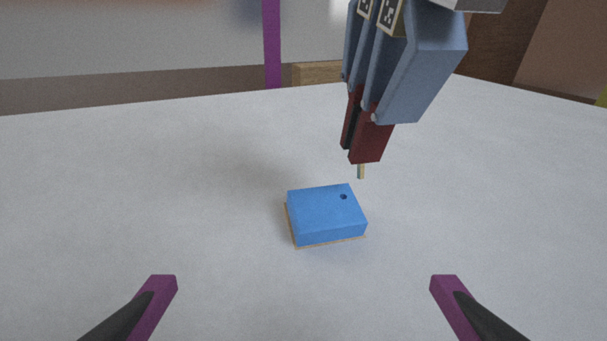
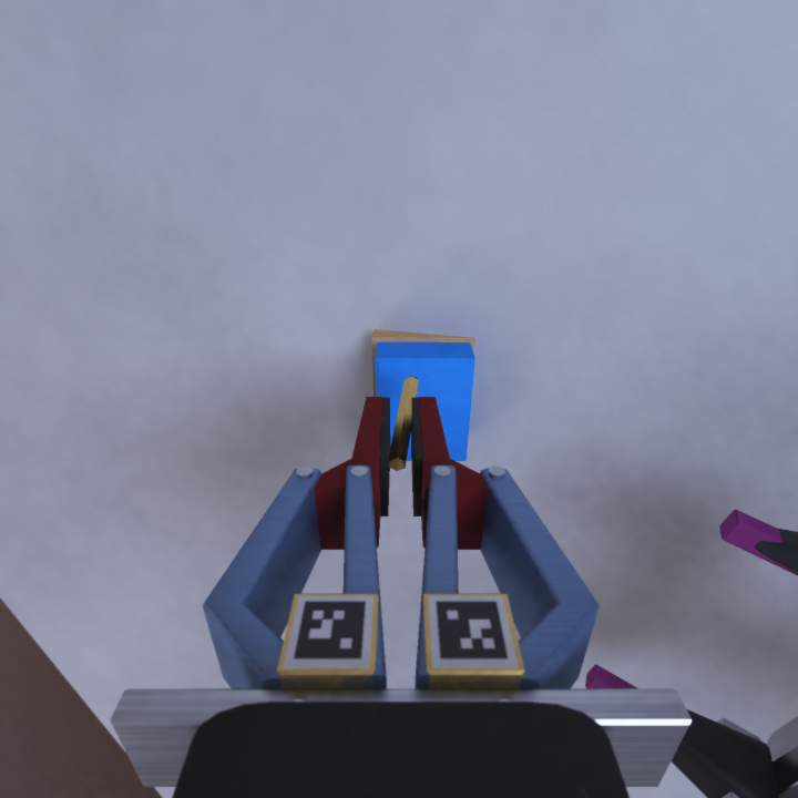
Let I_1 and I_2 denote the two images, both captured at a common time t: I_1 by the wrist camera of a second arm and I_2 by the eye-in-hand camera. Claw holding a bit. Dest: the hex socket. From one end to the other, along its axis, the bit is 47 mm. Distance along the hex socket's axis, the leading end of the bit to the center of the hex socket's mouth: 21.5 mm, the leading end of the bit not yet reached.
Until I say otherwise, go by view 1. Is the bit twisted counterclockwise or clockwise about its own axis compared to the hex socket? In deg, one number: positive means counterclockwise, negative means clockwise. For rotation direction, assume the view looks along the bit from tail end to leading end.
0
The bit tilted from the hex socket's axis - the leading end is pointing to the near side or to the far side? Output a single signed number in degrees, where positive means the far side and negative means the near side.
-1
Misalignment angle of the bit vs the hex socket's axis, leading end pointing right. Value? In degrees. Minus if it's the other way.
12
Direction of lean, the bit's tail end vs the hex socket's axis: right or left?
Left
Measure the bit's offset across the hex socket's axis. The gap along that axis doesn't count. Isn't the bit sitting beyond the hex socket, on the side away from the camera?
Yes
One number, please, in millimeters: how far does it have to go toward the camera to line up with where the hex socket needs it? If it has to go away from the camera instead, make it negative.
+6 mm
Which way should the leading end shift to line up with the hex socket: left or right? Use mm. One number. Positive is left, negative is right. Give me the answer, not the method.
9
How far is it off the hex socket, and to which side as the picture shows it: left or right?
9 mm to the right
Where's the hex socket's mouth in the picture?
[343, 196]
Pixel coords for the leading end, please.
[360, 177]
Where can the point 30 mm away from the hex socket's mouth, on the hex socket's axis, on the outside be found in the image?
[350, 171]
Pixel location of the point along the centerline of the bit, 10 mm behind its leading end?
[360, 167]
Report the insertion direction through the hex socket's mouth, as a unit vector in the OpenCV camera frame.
[-0.08, 0.72, 0.69]
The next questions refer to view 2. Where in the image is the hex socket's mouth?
[411, 382]
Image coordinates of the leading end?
[411, 382]
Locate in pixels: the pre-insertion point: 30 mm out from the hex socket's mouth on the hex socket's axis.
[412, 415]
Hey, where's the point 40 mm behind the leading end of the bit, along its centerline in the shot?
[399, 449]
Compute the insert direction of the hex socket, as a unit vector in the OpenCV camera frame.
[0.00, -0.49, 0.87]
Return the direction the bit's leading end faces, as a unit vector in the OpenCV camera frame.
[0.13, -0.62, 0.77]
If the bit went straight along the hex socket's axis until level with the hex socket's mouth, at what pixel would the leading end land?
[410, 360]
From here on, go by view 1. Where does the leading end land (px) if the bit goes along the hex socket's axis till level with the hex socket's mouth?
[355, 194]
